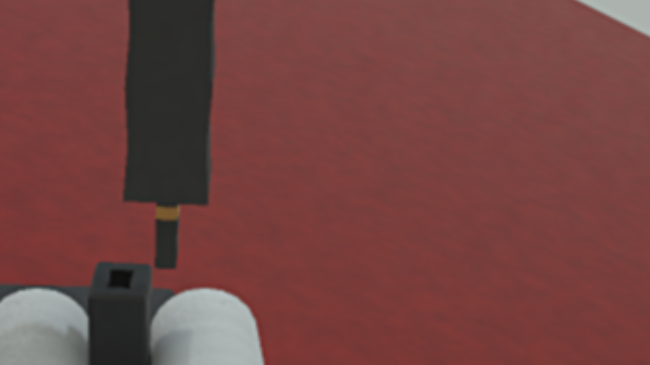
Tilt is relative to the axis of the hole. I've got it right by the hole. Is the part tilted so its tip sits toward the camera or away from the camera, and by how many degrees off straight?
Tip toward the camera, 5°
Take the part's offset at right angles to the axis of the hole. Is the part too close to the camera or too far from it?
Too close
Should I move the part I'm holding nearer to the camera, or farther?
I should move it farther.
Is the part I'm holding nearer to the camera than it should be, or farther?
It's nearer than it should be.
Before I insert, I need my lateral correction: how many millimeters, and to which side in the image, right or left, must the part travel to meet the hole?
4.6 mm, left
